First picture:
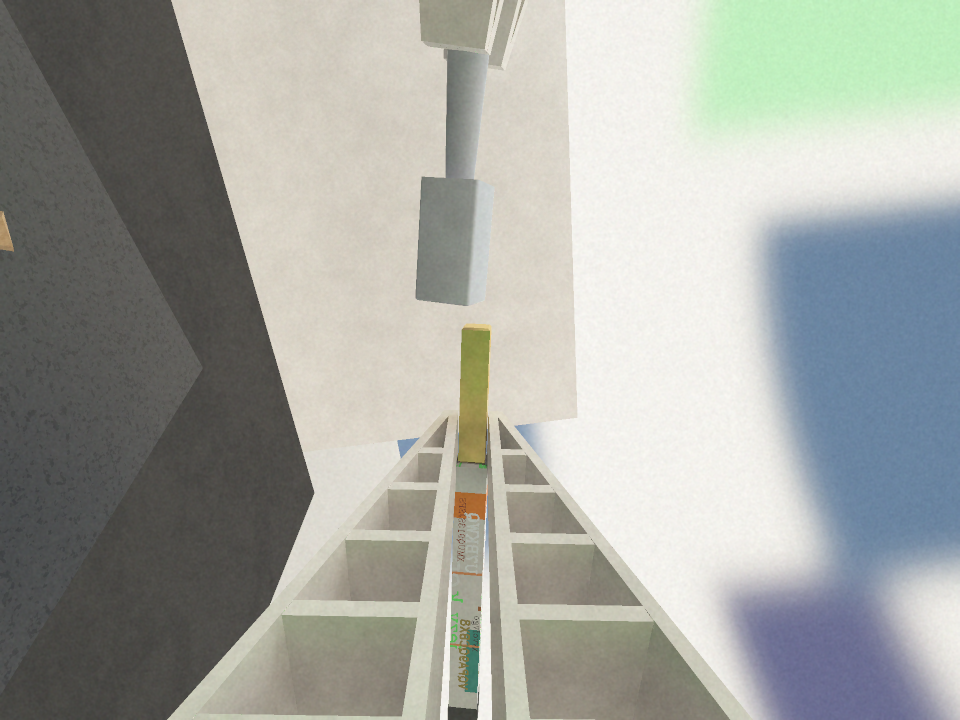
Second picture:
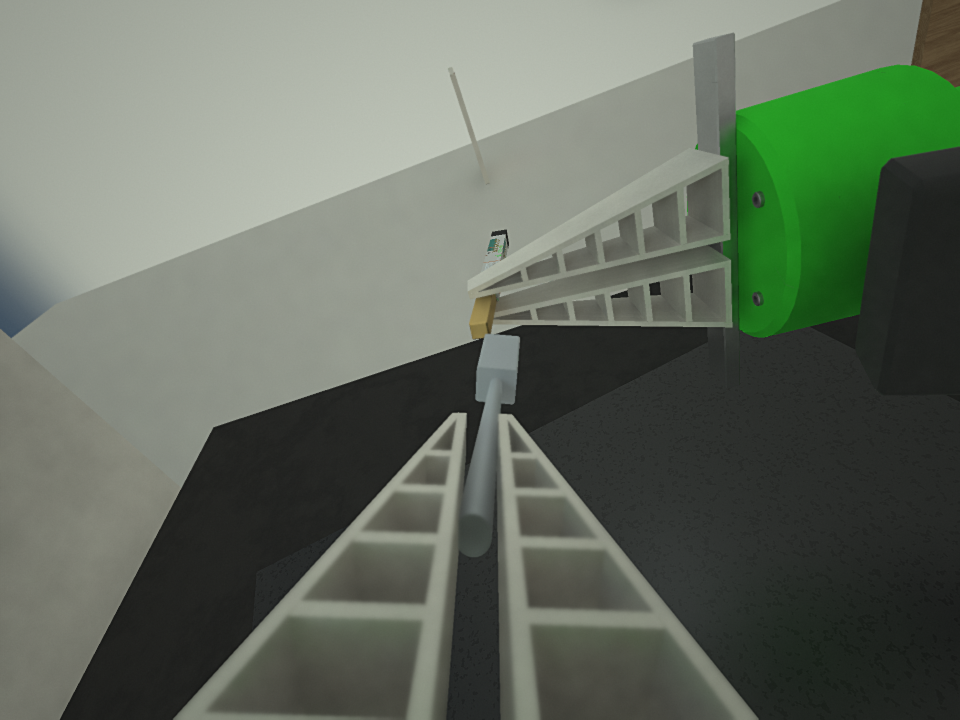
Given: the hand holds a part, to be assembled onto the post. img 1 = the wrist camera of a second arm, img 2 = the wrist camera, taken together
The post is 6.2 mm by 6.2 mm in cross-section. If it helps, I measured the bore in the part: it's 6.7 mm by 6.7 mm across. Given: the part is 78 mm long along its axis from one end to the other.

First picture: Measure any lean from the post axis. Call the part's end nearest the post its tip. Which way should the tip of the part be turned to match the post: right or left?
Right

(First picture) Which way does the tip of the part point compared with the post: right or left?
Left

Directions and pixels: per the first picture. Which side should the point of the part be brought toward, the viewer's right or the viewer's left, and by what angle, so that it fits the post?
The viewer's right, 2.7°

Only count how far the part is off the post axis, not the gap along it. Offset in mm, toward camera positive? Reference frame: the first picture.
6.5 mm

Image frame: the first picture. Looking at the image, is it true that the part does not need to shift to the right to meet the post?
No

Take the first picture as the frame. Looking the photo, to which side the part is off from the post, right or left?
Left

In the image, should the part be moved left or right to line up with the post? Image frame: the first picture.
Right
